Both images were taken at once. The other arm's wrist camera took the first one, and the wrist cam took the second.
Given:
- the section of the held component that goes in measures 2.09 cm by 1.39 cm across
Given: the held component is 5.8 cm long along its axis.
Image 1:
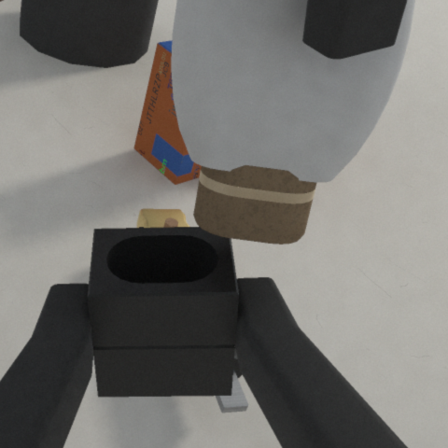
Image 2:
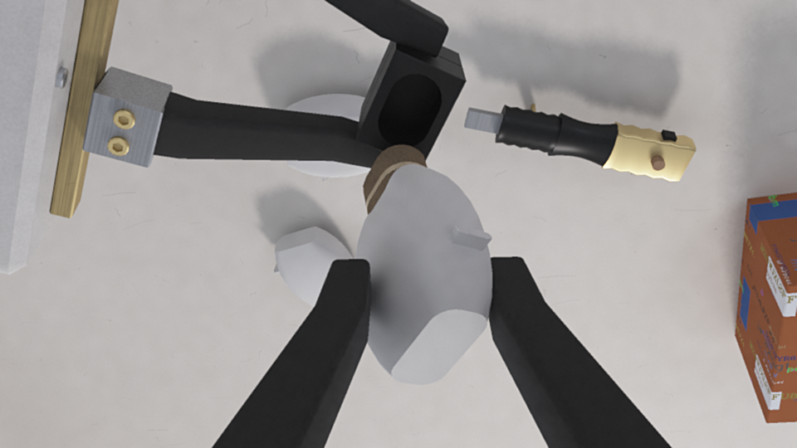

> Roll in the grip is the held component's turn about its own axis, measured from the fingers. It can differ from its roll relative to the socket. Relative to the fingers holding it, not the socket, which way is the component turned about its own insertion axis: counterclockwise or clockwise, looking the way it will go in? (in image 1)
Clockwise
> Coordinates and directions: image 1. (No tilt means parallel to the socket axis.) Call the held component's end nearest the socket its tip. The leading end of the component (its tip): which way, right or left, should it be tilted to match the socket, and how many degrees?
Right, 8°
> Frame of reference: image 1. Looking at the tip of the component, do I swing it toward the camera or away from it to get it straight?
Away
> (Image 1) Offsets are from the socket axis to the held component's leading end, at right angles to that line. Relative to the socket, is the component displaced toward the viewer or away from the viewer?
Away from the viewer
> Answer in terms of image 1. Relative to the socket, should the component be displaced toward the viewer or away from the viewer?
Toward the viewer
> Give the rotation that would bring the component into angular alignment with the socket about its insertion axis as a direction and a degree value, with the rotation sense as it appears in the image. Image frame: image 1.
anticlockwise 2 deg
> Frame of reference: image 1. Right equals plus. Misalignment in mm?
16 mm
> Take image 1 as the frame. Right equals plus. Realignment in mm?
-16 mm
